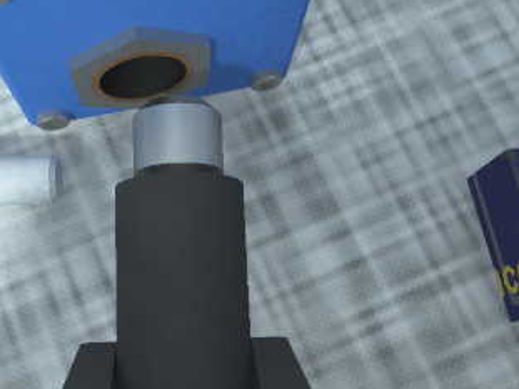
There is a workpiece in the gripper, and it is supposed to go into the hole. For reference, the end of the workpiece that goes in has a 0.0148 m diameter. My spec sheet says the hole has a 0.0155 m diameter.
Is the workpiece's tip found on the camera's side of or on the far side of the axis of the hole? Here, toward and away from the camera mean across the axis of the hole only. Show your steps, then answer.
Leading end at (176, 106), hole at (143, 78)
Gap along the axis ≈ 7.5 mm
Pushed straight in, it lands at (168, 65)
Its miss has a component of 7.0 px towards the camera
Scale that way ≈ 2.67 px/mm
Offset = 7.0 / 2.67 = 2.6 mm
Final answer: Camera's side

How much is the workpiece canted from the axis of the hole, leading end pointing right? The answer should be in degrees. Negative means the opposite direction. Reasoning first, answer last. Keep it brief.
Leading end at (176, 106)
30 mm back along its center line: (182, 286)
If it were straight, that would be at (213, 281)
The difference has a component of 32.2 px left
At about 6.37 px/mm, that's 32.2 / 6.37 = 5.1 mm
Its tail end leans asin(5.1 / 30) = 10° that way, so its leading end points right
Final answer: 10
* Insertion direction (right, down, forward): [-0.20, -0.95, 0.26]
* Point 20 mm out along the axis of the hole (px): (164, 186)
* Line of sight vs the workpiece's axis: 70°
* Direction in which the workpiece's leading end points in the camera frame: [-0.03, -0.98, 0.20]
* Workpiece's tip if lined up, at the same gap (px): (150, 117)
